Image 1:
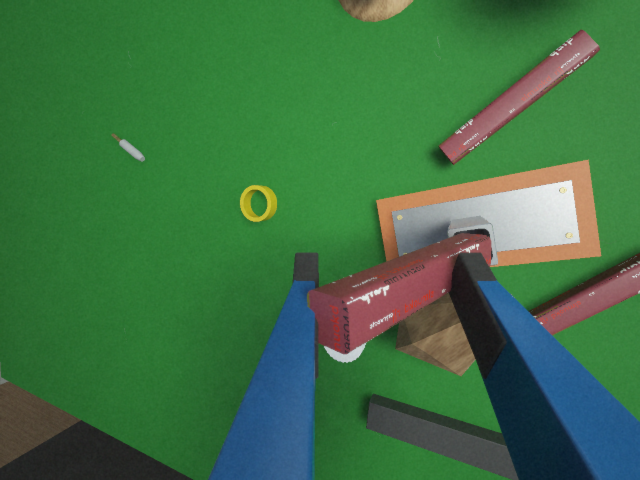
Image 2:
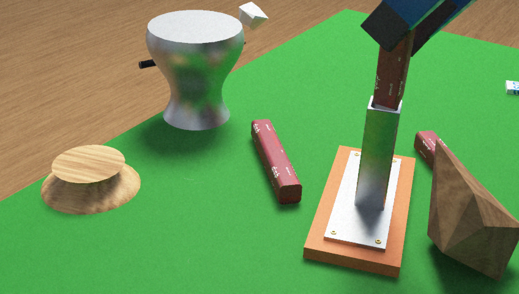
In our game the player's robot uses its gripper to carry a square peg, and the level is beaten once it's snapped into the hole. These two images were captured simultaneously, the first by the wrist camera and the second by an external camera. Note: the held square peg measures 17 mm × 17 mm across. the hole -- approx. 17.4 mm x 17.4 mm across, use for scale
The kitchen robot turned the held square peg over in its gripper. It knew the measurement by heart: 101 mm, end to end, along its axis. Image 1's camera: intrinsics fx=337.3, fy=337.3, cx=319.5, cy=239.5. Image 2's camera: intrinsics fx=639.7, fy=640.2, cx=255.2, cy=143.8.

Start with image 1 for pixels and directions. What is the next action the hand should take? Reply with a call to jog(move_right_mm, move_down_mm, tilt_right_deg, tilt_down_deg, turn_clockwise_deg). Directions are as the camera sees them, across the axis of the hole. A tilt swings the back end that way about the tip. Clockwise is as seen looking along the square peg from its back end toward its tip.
jog(-0.2, -1.3, 24, -6, -10)
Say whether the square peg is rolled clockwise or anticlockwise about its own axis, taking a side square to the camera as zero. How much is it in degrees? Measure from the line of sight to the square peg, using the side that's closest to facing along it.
clockwise, 32°
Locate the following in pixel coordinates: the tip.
(472, 251)
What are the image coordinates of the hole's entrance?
(472, 246)
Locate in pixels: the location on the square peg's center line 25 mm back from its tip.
(449, 262)
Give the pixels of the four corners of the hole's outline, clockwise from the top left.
(451, 232), (488, 227), (493, 261), (456, 265)
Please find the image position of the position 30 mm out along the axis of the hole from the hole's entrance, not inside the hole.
(474, 256)
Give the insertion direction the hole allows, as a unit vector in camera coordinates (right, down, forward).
[0.38, -0.12, 0.92]
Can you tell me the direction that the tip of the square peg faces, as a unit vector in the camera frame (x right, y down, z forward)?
[0.72, -0.18, 0.67]
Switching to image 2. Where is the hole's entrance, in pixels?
(385, 104)
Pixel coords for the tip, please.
(388, 96)
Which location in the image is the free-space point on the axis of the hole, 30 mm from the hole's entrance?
(391, 61)
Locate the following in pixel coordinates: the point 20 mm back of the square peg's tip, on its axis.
(391, 76)
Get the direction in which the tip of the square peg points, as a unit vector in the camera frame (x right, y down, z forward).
[0.07, 0.57, 0.82]
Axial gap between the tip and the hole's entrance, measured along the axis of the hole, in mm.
5.6 mm
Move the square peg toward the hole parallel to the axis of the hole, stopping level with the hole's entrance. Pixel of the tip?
(387, 104)
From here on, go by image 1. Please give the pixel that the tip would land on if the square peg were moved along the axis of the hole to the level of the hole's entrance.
(472, 249)
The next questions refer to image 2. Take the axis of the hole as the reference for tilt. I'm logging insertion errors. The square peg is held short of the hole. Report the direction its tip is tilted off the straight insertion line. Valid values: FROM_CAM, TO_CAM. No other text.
FROM_CAM
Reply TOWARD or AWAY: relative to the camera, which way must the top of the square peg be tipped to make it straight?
AWAY
